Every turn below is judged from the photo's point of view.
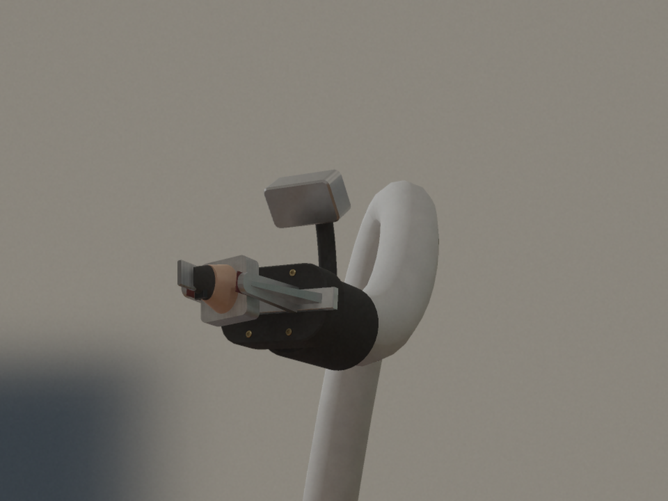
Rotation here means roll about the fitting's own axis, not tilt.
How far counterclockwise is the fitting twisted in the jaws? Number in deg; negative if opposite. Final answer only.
+7
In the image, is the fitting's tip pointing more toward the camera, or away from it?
toward
